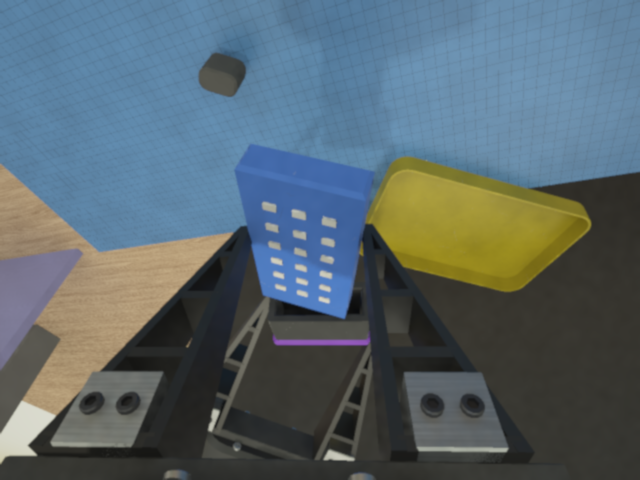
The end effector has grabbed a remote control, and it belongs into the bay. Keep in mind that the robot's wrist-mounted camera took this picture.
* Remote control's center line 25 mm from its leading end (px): (306, 272)
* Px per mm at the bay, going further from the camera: 1.7
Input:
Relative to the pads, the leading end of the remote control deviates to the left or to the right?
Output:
Left
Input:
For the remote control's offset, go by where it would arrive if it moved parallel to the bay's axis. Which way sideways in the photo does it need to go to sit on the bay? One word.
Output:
right
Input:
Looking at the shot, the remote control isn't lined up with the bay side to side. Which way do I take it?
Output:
Right
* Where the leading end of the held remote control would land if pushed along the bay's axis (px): (307, 299)
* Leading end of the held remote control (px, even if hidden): (307, 296)
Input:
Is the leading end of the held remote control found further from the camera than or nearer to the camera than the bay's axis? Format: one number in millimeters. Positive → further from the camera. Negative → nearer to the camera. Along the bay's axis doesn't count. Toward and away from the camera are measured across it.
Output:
2.2
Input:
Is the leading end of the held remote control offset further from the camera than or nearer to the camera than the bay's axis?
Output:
Further
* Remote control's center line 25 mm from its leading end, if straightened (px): (303, 273)
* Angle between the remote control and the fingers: 71°
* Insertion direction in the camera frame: [0.05, 0.57, 0.82]
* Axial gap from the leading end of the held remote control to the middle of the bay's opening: 2.9 mm
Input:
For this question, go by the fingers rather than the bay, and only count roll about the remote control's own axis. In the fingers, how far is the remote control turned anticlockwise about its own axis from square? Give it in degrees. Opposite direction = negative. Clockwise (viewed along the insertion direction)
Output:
-16
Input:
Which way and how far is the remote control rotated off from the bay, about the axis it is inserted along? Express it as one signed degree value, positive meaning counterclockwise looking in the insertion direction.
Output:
-16°
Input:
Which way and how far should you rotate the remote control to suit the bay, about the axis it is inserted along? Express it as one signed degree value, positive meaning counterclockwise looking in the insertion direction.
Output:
+16°
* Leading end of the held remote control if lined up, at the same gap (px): (318, 298)
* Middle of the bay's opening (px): (319, 301)
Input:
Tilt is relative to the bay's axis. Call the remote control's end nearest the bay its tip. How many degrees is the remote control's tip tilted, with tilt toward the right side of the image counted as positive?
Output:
-4°
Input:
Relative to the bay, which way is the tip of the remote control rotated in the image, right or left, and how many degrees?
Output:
Left, 4 degrees
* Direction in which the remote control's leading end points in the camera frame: [-0.02, 0.57, 0.82]
